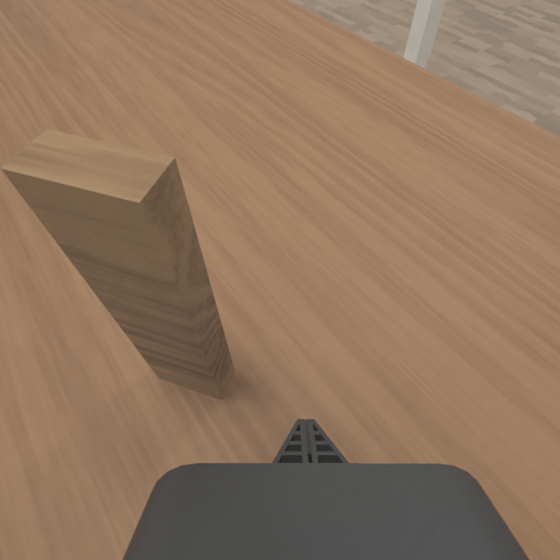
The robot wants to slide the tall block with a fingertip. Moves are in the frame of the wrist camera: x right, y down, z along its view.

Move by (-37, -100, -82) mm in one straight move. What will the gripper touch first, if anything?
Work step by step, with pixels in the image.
Path of the gripper's tip: (305, 424) to (166, 119)
Height above the table: 5 mm to 129 mm
After 100 mm, a finger hits the tall block at (154, 239).
Answer: The tall block

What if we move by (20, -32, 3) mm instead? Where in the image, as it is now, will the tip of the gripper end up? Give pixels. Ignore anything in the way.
(349, 351)
